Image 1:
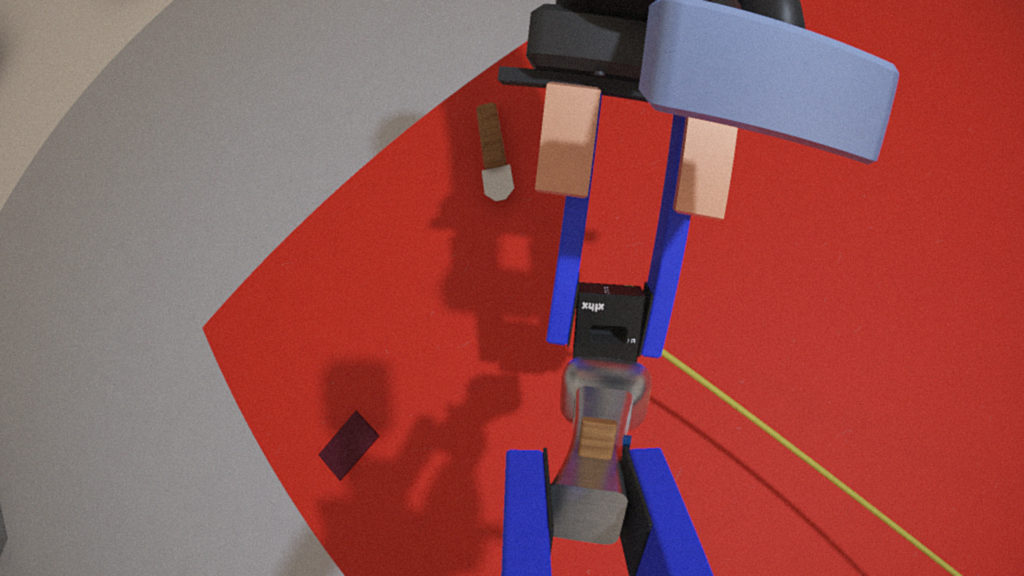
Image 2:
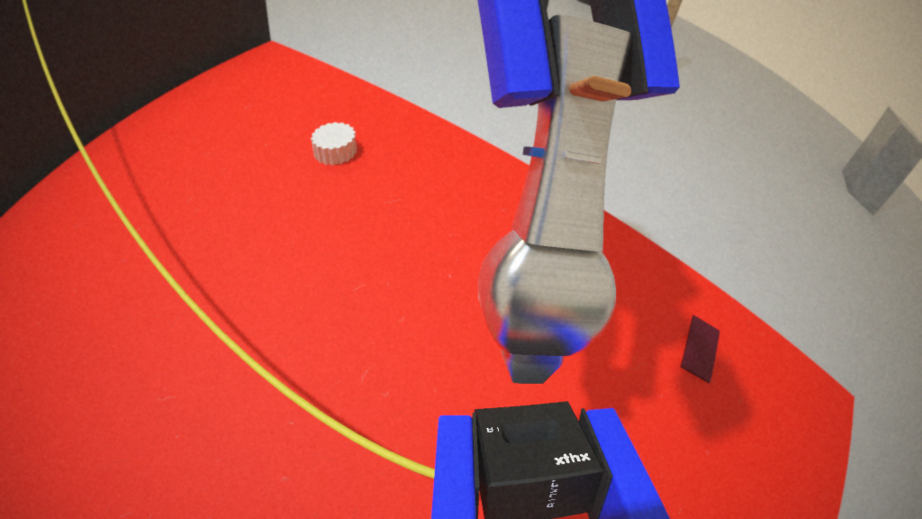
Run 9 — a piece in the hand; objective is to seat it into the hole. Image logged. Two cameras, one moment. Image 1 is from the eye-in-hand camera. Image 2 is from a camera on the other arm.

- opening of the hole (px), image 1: (608, 334)
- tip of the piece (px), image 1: (609, 363)
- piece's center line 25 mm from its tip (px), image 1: (604, 395)
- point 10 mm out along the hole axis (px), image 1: (610, 344)
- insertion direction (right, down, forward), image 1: [0.14, -0.28, 0.95]
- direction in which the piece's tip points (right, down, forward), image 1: [0.26, -0.27, 0.93]
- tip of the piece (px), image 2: (527, 379)
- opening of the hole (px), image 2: (531, 431)
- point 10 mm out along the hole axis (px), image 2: (535, 399)
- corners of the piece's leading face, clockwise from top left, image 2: (508, 373), (541, 374), (545, 384), (512, 383)
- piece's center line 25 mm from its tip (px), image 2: (546, 284)
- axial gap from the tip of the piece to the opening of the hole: 0.0114 m
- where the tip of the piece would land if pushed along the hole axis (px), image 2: (523, 414)
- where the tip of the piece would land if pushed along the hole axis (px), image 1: (607, 351)
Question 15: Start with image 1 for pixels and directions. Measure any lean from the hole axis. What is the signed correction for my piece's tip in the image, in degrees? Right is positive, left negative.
-7°
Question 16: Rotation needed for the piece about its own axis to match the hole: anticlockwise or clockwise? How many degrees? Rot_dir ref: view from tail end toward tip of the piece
0°
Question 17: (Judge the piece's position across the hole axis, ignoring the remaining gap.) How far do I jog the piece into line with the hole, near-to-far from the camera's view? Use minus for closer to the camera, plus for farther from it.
-7.0 mm
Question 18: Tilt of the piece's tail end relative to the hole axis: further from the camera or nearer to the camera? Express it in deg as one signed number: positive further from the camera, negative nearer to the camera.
-1
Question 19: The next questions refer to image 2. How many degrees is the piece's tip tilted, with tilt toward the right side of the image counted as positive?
-6°
